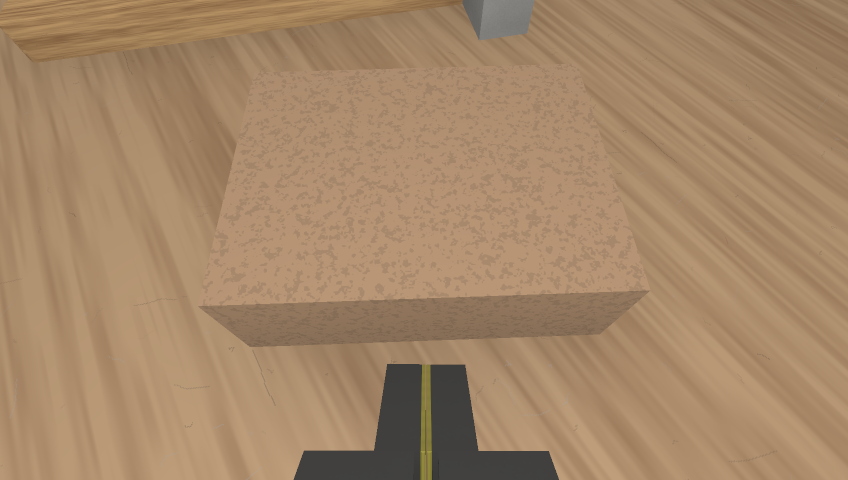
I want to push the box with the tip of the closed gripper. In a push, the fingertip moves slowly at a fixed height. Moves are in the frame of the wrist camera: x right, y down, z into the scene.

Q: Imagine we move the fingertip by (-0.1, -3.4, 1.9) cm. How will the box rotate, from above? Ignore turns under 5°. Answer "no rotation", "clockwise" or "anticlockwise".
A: no rotation

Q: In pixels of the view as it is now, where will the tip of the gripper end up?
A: (423, 250)

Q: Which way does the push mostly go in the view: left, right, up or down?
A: up

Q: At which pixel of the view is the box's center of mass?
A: (420, 199)

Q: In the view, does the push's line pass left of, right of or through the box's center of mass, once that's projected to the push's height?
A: Through it

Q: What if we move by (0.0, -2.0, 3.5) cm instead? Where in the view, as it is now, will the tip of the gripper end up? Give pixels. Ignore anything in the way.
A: (425, 294)

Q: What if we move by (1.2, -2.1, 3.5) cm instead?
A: (464, 290)

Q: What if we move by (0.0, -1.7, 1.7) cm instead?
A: (425, 312)

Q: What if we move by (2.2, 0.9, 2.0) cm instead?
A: (503, 403)

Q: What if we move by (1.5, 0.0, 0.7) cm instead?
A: (485, 387)

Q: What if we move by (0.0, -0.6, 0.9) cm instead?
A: (425, 361)
